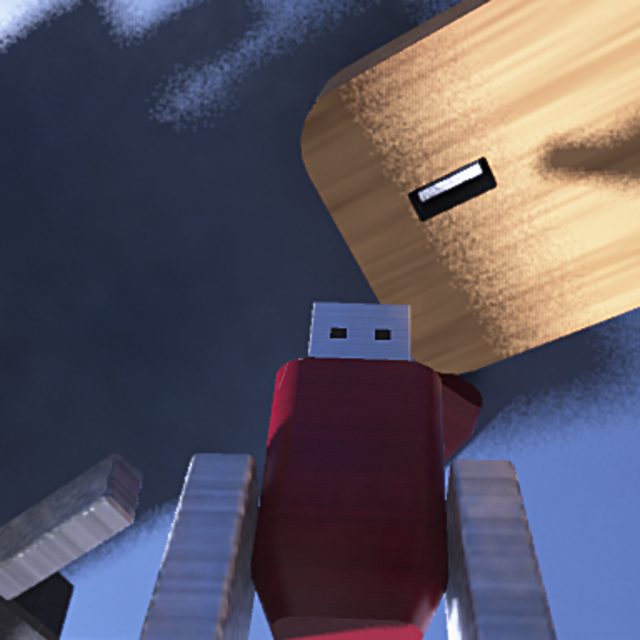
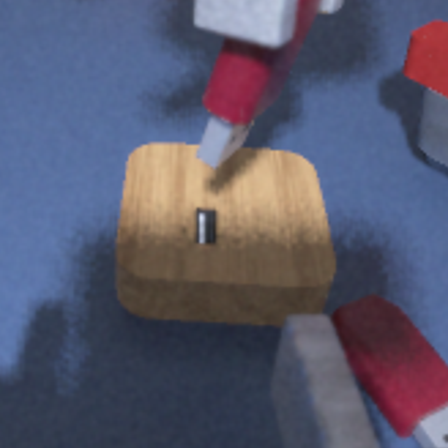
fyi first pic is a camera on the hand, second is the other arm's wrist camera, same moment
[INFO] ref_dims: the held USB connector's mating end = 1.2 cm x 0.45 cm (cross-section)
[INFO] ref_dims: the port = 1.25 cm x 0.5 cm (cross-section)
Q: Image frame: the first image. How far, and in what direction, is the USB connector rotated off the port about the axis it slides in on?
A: 30.2 degrees clockwise
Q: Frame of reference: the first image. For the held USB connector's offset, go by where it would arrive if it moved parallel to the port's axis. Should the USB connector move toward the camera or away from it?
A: toward
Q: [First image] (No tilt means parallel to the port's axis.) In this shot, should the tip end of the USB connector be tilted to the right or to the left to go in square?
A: It should be tilted to the right.
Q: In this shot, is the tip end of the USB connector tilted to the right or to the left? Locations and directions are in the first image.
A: It's tilted to the left.
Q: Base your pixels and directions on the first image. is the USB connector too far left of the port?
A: yes
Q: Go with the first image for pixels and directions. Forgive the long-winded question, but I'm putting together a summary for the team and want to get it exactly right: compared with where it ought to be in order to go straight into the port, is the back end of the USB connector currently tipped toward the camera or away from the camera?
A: Away
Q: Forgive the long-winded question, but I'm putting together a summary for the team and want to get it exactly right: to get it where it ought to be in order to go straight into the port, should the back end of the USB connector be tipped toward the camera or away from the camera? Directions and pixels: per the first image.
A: Toward
